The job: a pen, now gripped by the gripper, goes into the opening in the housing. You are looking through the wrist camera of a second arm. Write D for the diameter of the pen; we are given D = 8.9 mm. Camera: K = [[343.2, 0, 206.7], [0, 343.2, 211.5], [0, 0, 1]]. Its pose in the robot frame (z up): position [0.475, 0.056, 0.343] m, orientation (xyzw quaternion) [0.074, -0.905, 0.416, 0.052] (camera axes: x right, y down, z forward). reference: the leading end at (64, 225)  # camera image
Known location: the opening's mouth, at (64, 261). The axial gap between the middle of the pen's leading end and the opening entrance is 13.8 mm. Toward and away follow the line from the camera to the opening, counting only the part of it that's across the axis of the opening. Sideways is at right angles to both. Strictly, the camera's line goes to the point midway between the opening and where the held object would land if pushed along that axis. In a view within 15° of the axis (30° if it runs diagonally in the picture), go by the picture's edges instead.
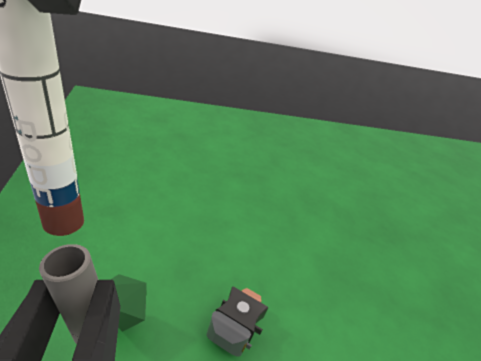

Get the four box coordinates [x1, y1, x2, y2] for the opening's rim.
[43, 246, 84, 276]
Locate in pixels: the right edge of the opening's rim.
(84, 253)
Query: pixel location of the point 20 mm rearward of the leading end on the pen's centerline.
(47, 148)
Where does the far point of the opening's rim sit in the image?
(60, 248)
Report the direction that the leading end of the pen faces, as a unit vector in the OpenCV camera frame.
[-0.11, 0.76, 0.64]
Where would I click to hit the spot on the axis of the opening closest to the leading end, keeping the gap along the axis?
(48, 221)
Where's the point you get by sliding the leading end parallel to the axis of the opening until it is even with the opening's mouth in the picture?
(79, 264)
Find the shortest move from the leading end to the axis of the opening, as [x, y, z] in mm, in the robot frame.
[4.1, -0.8, -0.6]
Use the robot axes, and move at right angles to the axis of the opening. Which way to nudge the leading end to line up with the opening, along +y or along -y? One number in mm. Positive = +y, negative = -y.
-1
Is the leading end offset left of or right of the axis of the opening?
Right
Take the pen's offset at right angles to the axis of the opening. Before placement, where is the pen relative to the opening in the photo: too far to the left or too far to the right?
It's too far to the right.
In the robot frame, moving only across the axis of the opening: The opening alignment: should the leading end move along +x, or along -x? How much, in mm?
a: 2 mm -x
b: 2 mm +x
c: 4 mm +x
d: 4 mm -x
c
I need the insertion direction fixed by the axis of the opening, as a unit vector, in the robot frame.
[-0.15, -0.02, -0.99]
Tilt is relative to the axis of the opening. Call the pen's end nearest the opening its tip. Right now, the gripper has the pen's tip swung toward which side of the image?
Left
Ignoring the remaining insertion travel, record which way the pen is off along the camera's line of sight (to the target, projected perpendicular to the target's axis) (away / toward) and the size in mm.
Toward, 3 mm
